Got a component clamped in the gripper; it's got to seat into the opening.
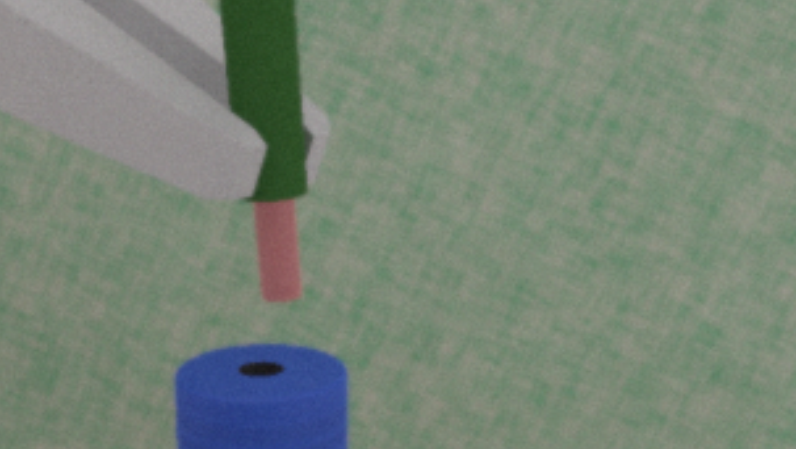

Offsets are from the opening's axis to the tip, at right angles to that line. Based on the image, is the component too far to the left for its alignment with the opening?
No

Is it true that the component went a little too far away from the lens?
No

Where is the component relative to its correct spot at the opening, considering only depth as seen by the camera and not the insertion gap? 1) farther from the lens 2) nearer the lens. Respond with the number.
2

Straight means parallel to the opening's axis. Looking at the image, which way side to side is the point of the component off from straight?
Right
